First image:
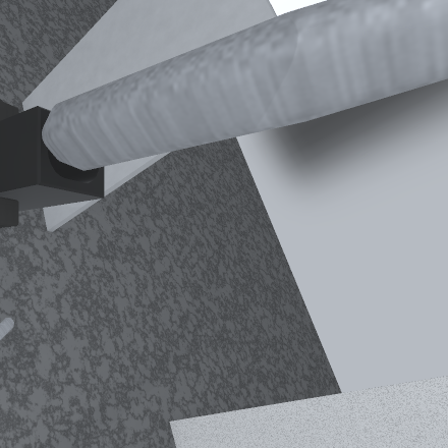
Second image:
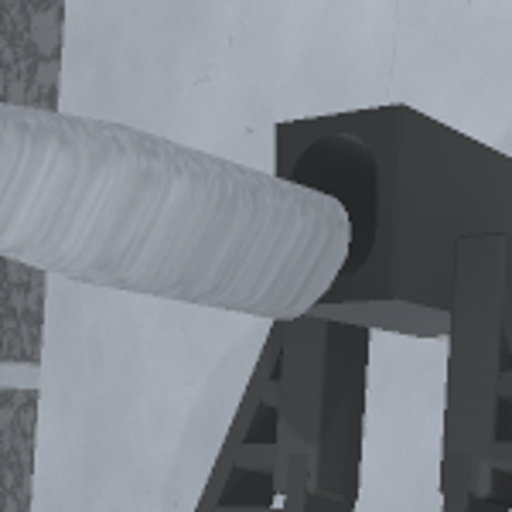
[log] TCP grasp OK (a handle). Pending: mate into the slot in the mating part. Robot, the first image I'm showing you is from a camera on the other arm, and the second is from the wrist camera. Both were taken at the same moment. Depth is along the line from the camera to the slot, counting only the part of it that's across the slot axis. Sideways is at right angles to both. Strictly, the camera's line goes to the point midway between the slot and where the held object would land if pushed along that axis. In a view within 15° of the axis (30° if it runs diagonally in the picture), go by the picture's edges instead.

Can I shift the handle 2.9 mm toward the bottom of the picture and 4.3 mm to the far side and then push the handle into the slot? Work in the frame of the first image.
Not yet. Twist the handle 32° counterclockwise, as seen from its tail end. Then make that move, and guide it straight in.
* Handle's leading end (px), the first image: (56, 142)
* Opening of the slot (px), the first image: (75, 155)
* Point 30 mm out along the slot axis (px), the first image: (253, 108)
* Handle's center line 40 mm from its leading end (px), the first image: (341, 56)
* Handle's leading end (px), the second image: (319, 262)
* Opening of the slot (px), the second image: (332, 208)
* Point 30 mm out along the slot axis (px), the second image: (156, 149)
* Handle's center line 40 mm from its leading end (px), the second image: (65, 195)
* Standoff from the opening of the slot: 0.1 mm
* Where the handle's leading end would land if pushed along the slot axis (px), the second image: (320, 262)
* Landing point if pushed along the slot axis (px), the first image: (55, 143)
